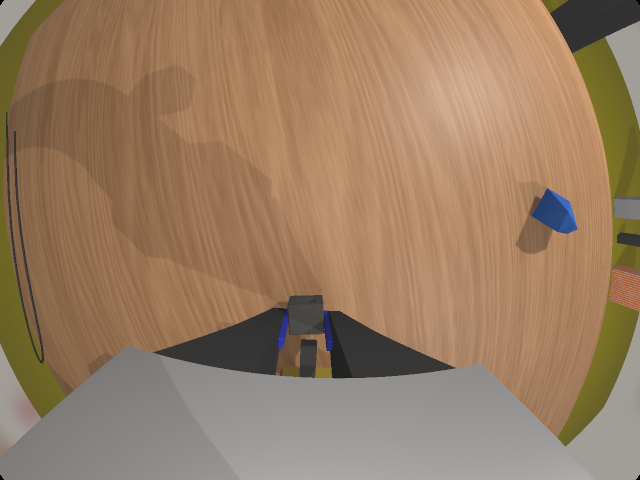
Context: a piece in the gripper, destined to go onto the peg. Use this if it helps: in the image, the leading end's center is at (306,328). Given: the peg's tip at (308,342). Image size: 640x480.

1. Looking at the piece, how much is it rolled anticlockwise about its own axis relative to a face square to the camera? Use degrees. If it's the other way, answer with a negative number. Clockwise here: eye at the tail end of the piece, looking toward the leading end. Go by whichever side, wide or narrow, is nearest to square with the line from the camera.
-2

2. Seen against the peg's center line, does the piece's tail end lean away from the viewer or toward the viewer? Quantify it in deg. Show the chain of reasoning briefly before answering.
Leading end at (306,328)
10 mm back along its center line: (306,310)
If it were straight, that would be at (307,311)
The difference has a component of 0.7 px away from the viewer
At about 0.76 px/mm, that's 0.7 / 0.76 = 0.9 mm
Its tail end leans asin(0.9 / 10) = 5° that way, so its leading end points toward the viewer
=> away, 5 deg

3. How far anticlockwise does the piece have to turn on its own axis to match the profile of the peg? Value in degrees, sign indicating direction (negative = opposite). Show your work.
Across its leading end, its midline runs from (290,328) to (323,327)
Matched to the peg, that would run from (290,328) to (323,327)
So it's rolled about 0°
=> 0
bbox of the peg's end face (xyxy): [302, 339, 315, 346]
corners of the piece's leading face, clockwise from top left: (291,322), (322,322), (324,334), (289,335)
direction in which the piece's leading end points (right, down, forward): [0.03, 1.00, 0.03]
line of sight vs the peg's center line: 59 deg

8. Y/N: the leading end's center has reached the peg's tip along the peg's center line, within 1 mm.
no
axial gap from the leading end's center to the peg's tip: 8.5 mm
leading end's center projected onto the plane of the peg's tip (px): (306,341)
